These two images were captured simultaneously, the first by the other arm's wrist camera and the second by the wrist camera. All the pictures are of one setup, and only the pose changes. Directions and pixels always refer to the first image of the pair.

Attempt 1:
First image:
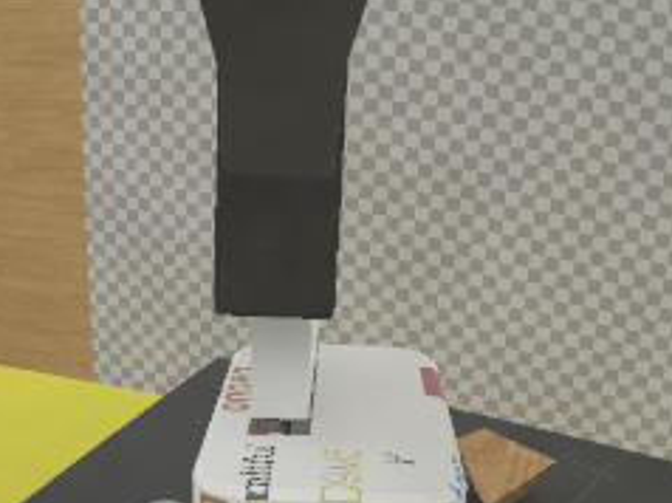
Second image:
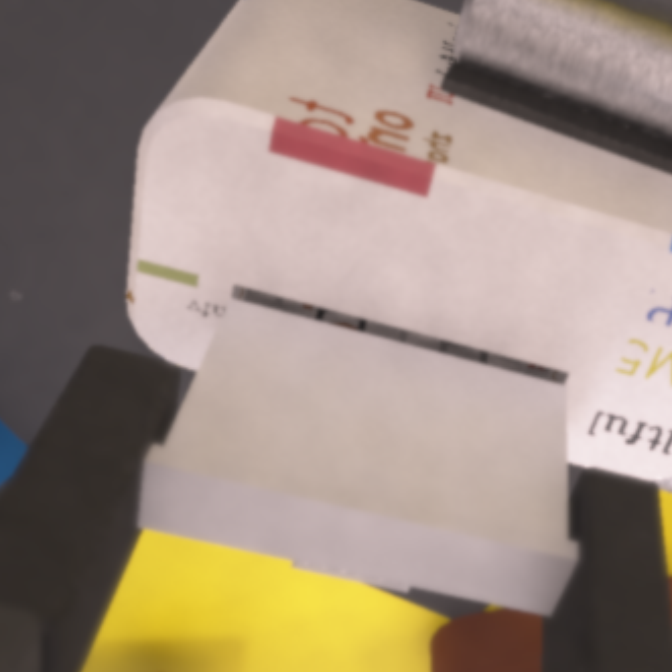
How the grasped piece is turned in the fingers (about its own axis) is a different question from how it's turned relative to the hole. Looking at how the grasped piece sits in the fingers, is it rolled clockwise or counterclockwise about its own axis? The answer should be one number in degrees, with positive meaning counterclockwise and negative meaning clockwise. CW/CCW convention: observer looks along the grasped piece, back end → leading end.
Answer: 0
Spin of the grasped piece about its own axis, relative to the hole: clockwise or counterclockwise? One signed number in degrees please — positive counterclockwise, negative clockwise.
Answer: 0
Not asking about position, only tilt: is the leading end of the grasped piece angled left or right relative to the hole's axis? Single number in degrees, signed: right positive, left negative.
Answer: 0
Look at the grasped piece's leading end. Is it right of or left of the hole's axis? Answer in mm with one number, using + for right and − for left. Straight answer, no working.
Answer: 0.0
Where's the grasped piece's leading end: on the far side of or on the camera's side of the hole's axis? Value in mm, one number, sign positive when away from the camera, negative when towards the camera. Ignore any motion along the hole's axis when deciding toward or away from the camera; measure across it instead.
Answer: 0.0
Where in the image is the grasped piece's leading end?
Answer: [286, 379]

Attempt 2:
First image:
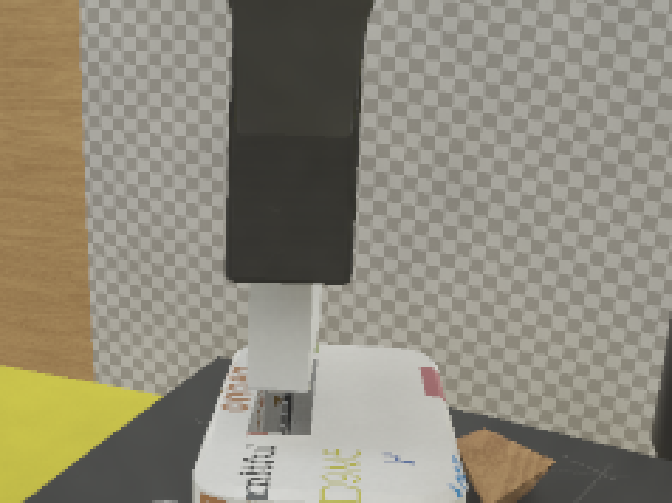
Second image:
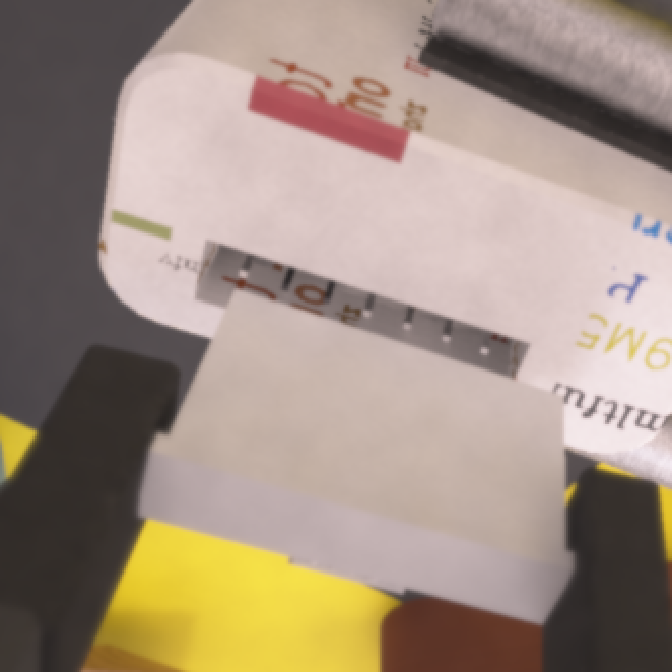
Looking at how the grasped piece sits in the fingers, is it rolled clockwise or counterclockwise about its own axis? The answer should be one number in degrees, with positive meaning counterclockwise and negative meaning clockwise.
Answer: -4
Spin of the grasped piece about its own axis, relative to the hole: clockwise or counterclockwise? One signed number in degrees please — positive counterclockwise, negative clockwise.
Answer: -1
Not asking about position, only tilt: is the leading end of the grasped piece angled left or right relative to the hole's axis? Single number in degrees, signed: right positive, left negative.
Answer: 0
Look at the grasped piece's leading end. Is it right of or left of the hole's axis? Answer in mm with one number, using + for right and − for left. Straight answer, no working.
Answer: 0.0
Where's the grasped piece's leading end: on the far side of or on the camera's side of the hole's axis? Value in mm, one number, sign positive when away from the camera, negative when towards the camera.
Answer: -4.0
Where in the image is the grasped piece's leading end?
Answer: [287, 353]

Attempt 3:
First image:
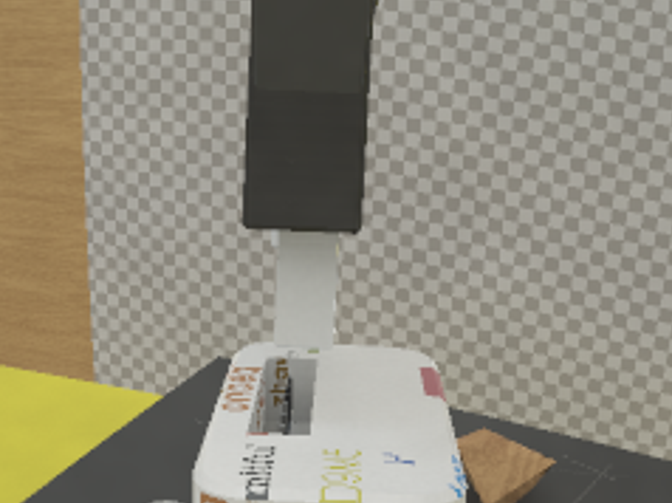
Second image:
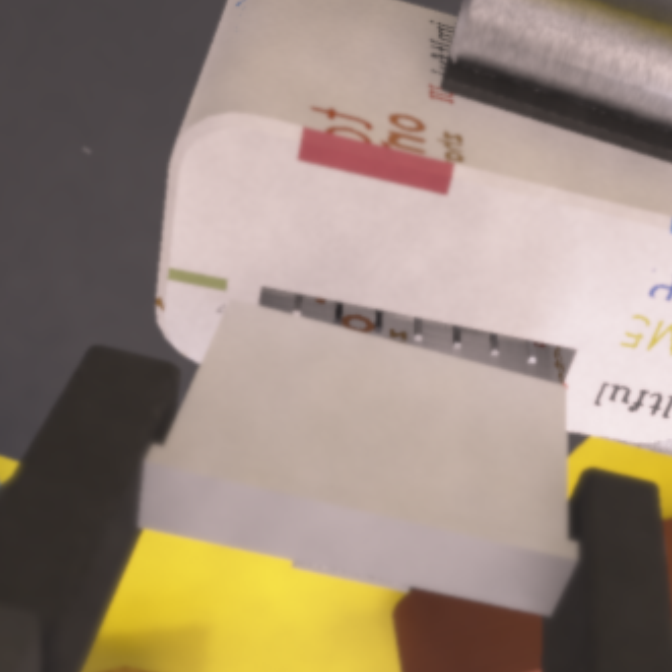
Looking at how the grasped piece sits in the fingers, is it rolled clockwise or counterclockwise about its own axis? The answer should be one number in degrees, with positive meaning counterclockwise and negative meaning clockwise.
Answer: 0
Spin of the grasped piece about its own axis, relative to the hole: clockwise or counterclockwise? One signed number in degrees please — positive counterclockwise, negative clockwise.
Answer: 0
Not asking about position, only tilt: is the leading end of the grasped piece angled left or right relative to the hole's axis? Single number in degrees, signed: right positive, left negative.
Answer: 0
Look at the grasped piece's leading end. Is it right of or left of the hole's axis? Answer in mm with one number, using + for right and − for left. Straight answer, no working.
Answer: 2.5
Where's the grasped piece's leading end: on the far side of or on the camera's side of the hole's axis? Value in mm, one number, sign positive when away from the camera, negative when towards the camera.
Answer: 2.7
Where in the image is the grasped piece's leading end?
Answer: [307, 330]

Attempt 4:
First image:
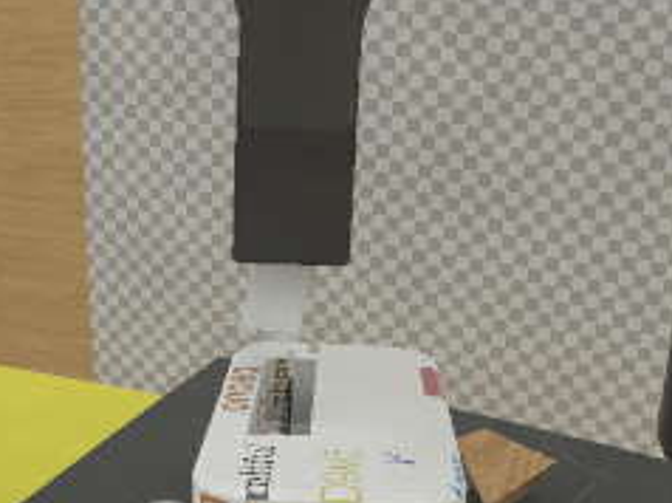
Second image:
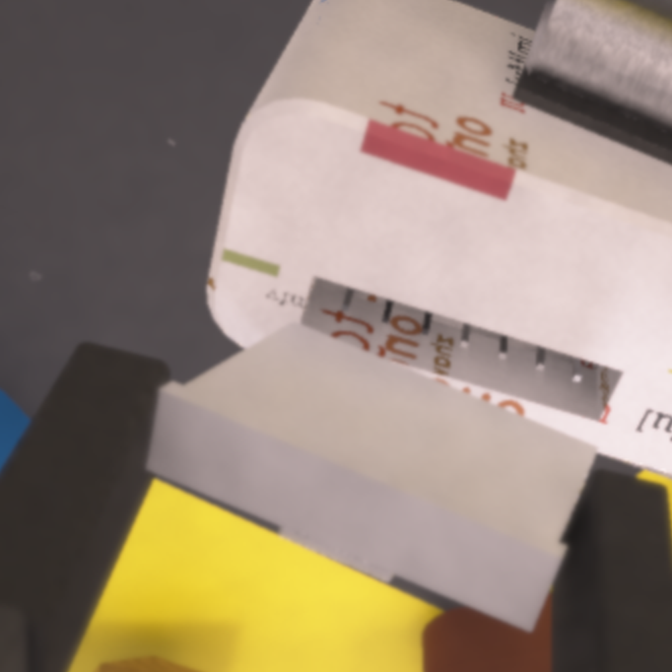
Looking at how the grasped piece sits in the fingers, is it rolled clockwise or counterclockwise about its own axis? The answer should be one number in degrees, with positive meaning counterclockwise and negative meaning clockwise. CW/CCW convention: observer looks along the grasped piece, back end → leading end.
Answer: -2
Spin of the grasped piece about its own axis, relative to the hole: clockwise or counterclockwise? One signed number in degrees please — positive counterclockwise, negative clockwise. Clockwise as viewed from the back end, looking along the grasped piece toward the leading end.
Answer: 3
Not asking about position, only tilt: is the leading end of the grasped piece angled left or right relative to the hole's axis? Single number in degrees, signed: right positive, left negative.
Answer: -14
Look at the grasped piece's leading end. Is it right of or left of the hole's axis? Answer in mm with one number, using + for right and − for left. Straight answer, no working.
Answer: -2.8
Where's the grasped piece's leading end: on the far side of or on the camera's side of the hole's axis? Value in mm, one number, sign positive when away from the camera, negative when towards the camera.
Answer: 1.6
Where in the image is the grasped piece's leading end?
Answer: [265, 334]

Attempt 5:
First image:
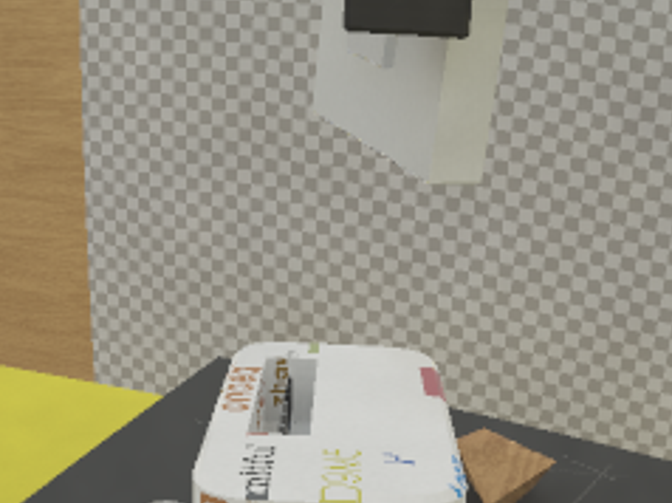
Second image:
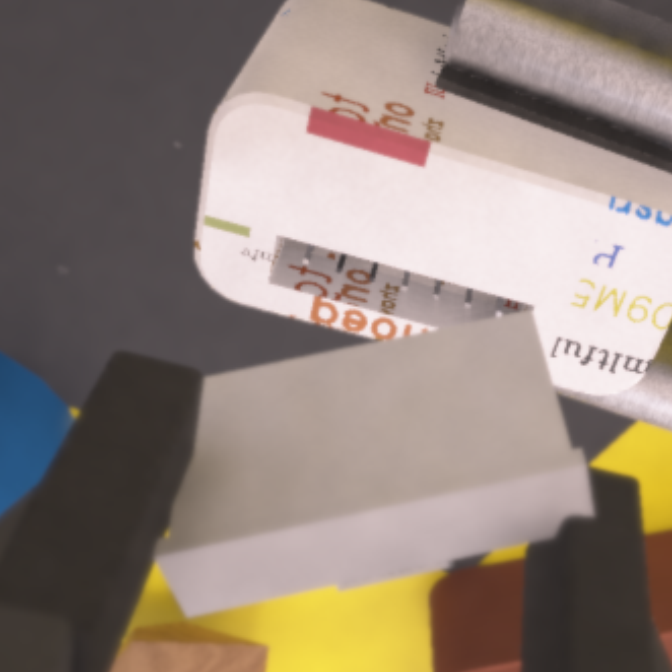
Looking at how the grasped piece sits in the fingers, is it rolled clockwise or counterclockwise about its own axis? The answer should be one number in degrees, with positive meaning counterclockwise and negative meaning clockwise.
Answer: 26
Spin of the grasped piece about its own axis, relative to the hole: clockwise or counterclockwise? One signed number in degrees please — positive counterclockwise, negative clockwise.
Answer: 26
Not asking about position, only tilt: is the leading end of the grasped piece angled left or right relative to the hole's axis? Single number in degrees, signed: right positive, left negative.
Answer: -3
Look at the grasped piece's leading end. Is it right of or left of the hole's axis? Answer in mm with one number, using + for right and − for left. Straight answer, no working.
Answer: 11.3
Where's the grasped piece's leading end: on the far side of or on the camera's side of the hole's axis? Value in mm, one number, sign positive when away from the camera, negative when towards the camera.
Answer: 1.7
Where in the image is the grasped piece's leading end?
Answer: [389, 145]

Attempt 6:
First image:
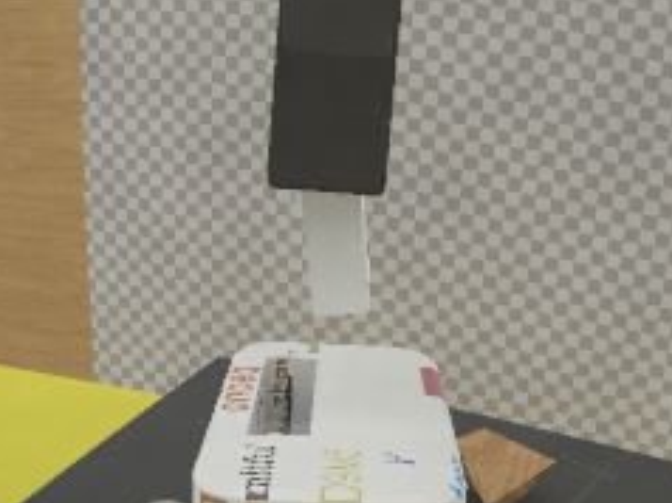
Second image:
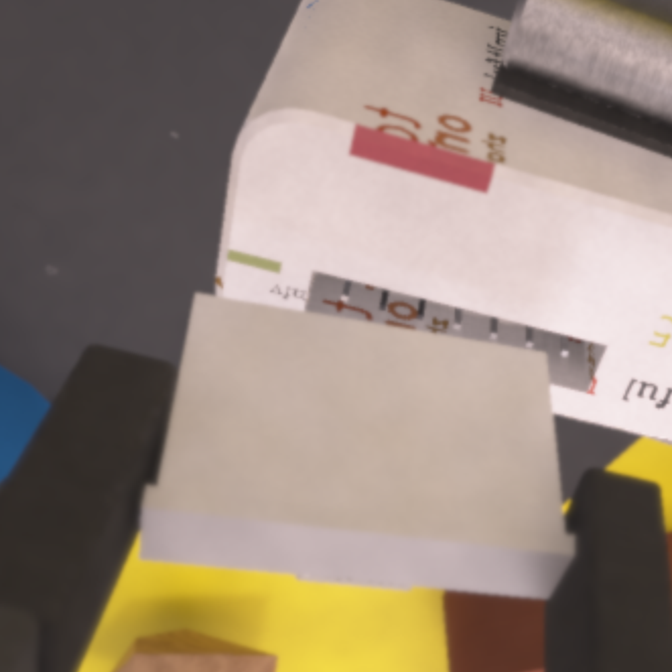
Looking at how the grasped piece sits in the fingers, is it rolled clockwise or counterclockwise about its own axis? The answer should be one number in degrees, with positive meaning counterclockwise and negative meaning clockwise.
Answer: -1
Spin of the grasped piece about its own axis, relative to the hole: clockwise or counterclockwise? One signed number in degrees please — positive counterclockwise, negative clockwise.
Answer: 0
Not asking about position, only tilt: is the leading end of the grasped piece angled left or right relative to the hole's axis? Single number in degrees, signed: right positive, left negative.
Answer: 8
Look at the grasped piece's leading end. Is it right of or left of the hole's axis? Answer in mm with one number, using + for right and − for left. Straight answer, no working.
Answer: 6.6
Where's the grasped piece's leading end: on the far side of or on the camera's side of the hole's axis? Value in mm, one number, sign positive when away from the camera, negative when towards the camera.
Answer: 8.8
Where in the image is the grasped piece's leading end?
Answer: [342, 273]
